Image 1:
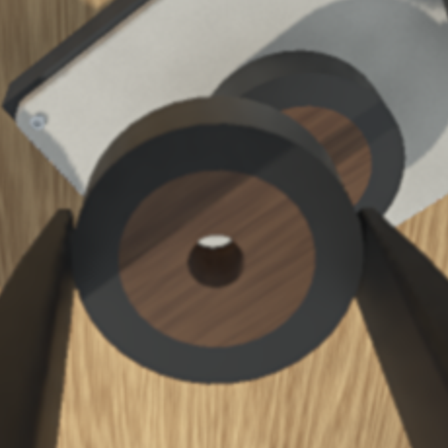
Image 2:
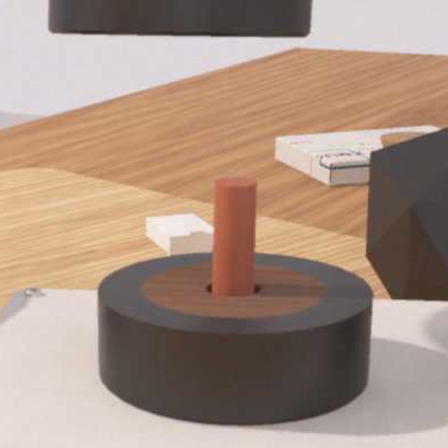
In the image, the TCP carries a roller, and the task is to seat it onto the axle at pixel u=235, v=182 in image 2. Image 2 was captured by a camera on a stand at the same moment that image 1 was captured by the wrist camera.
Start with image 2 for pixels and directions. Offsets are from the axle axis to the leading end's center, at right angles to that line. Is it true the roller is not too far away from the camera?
No
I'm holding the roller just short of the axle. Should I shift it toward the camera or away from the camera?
I should shift it toward the camera.
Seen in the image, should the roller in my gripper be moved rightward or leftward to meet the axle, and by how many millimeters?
Rightward, 11.4 mm
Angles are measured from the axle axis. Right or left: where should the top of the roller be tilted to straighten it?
left
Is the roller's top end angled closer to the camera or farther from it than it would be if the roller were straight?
It's angled farther from the camera.
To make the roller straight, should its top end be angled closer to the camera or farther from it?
It should be angled closer to the camera.
